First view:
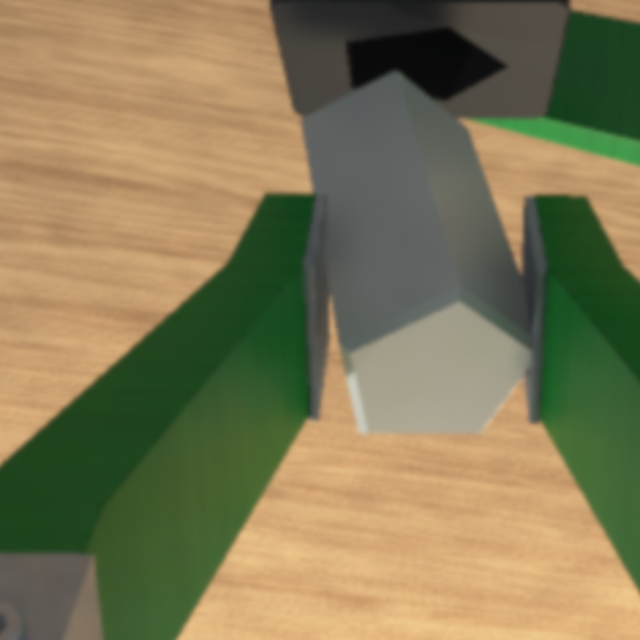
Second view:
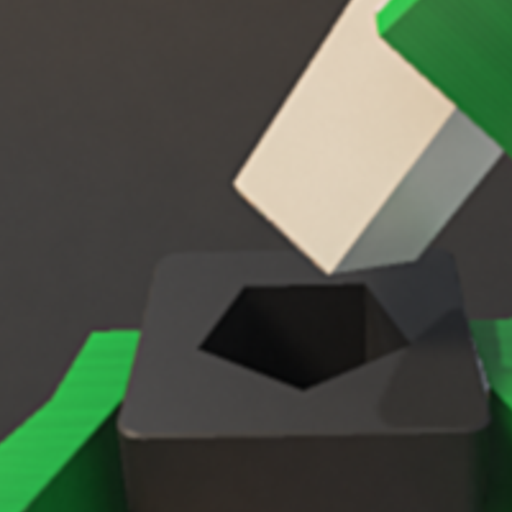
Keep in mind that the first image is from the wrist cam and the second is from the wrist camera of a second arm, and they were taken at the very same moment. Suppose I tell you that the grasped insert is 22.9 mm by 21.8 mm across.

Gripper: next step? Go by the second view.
Tilt the grasped insert's back end 31° to the left and 13° further from the camera, pivoting on its tip. Roll it 4° clockwise, as seen from its back end. Shift the grasped insert 0.24 cm to the left and 0.53 cm nearer to the camera. Then push it straight in.
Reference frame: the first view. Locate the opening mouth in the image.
x=419, y=66
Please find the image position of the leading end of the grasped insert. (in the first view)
x=379, y=142
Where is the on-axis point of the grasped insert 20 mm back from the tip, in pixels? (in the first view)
x=403, y=237
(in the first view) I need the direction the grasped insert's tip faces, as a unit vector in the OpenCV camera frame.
[-0.15, -0.55, 0.82]
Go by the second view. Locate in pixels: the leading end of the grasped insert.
x=321, y=208
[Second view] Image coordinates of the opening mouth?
x=303, y=328
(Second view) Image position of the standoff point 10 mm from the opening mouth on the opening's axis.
x=301, y=251
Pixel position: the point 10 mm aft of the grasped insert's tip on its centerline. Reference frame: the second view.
x=367, y=144
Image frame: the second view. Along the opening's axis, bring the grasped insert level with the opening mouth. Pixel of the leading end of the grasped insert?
x=324, y=304
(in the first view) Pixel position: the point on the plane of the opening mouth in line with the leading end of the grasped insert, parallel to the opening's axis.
x=381, y=58
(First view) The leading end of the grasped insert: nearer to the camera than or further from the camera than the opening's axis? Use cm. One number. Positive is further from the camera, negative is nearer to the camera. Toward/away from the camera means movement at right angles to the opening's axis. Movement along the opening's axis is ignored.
-0.22
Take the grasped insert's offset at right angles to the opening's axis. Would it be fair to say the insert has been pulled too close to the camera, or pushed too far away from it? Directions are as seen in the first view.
pulled
